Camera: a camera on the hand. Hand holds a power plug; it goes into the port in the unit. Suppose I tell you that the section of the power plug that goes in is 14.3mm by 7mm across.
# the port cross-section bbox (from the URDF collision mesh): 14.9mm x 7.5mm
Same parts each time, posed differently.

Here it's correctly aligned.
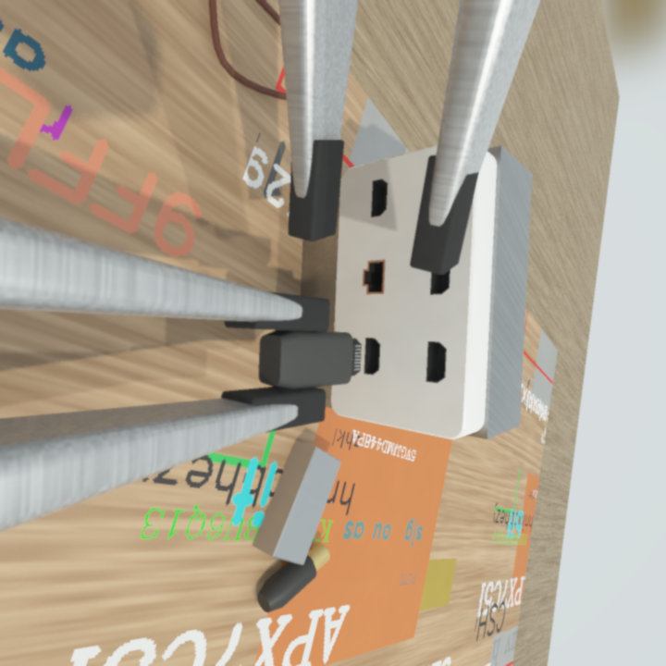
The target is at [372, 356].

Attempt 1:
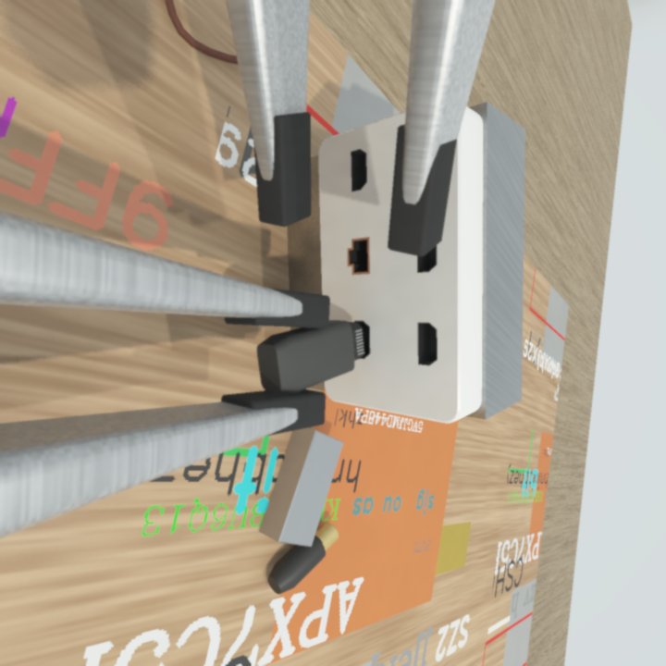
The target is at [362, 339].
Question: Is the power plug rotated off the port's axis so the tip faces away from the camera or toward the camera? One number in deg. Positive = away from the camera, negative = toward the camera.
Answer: -2.5
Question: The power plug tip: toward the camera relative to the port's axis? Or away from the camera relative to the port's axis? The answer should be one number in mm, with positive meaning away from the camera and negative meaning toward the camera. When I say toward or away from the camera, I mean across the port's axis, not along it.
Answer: 0.0
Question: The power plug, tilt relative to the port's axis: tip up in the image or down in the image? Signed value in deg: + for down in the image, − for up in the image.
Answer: -6.1
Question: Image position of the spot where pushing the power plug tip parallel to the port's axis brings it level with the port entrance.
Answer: [362, 339]

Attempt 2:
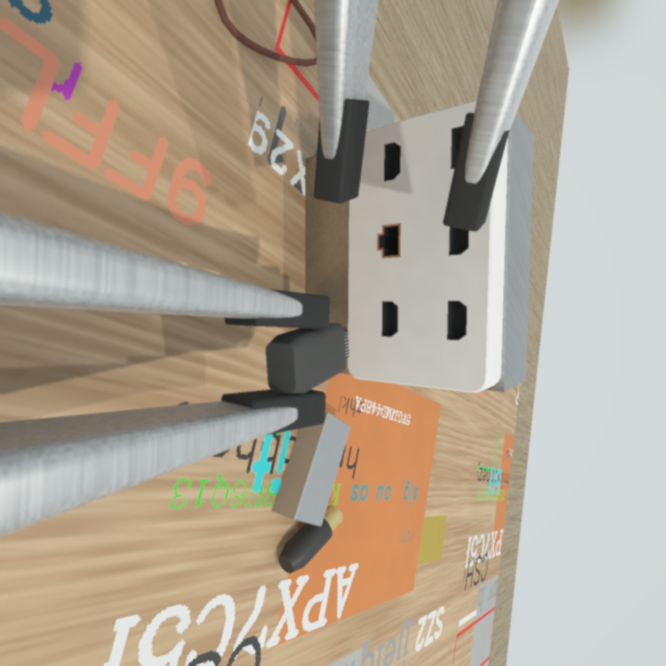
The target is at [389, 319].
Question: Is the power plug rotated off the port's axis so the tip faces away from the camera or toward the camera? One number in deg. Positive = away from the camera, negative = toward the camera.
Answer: 8.6
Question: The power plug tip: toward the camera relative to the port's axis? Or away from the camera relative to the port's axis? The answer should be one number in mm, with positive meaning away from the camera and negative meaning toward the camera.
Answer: 10.9
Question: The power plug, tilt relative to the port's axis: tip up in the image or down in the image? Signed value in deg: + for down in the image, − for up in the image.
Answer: -7.3
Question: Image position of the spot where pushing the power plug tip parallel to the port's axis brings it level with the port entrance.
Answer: [368, 340]

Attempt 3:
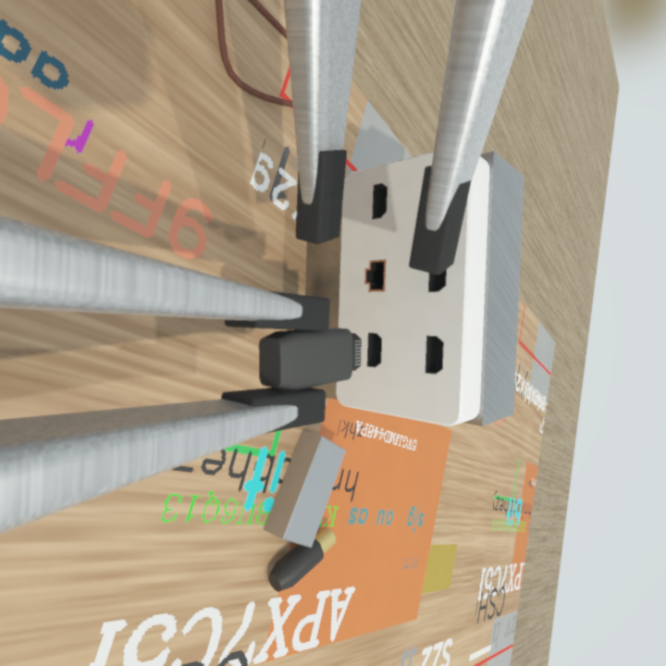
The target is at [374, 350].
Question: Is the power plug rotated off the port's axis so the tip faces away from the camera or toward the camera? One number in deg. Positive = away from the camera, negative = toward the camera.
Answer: -0.5
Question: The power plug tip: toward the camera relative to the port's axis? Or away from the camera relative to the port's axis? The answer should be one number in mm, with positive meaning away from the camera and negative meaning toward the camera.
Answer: -6.4
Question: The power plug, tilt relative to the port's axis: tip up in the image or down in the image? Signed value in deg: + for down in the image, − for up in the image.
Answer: -2.9
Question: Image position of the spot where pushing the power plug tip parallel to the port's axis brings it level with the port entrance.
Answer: [387, 350]

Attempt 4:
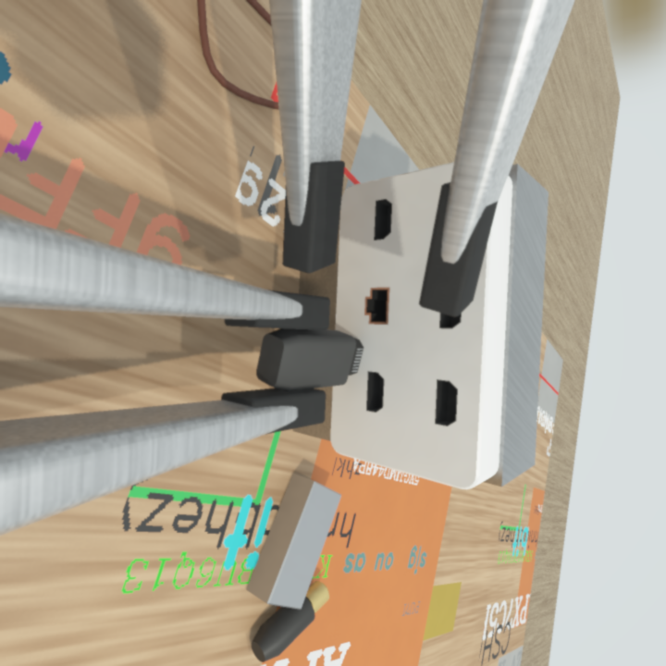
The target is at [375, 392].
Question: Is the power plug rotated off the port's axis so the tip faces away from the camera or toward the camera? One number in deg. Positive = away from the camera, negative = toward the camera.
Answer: 0.0
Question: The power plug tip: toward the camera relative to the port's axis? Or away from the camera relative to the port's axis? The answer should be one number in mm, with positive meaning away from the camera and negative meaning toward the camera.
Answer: 7.8
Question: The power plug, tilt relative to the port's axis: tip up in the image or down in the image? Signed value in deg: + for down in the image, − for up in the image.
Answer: 0.0
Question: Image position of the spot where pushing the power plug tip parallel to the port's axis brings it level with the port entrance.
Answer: [355, 357]

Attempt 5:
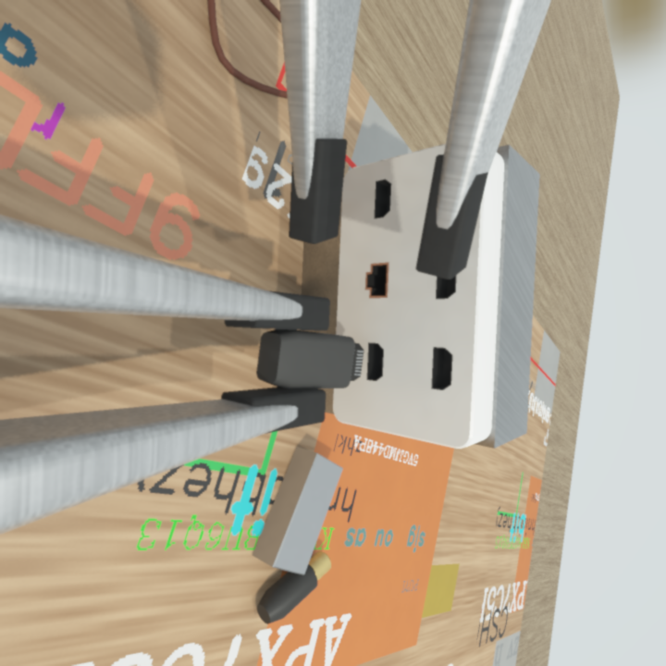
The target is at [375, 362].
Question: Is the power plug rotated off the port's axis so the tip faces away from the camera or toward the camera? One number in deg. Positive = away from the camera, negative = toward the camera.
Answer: -1.6
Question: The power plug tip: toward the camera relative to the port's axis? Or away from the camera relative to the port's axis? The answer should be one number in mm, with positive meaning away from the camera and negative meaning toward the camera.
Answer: 3.2
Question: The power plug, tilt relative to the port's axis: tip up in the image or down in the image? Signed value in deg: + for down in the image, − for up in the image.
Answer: 3.7
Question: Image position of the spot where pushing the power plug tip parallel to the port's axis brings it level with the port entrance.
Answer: [368, 361]

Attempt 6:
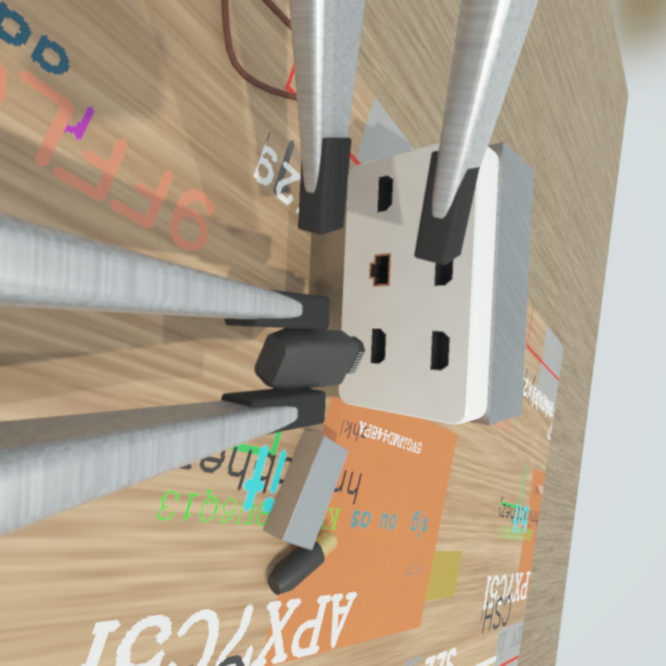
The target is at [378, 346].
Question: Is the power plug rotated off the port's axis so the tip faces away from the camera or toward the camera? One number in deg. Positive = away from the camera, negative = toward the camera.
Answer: 0.9
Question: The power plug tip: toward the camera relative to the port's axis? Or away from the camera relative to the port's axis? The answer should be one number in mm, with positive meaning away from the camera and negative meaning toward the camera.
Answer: -2.1
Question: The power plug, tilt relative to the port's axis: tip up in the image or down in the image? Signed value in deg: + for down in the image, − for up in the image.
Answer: 0.0
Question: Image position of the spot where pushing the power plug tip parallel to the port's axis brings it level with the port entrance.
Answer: [382, 356]

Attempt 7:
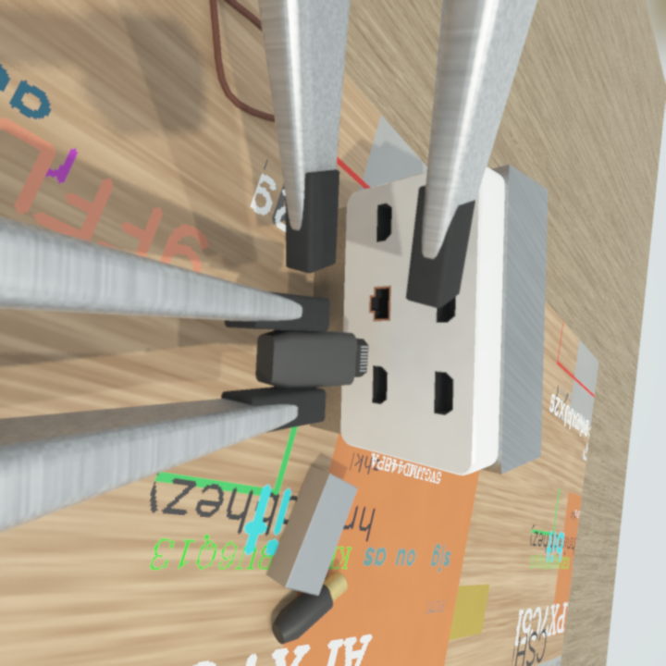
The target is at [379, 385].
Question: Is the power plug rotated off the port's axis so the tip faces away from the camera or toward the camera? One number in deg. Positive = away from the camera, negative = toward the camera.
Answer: -4.0
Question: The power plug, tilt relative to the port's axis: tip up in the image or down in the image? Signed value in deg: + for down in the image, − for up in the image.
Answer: 0.7
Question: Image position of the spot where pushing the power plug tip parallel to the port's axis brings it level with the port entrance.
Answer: [378, 357]
